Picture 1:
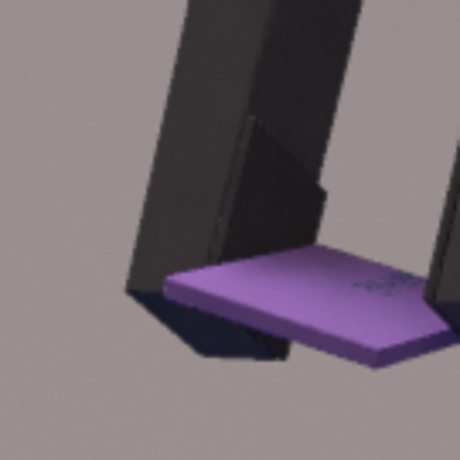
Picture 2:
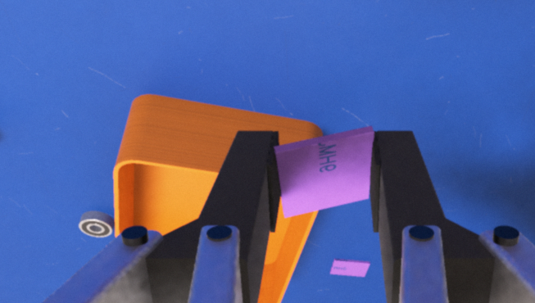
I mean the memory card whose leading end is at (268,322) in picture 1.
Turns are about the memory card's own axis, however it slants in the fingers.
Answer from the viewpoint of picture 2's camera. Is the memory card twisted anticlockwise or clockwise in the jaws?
anticlockwise
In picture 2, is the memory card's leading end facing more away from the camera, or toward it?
away
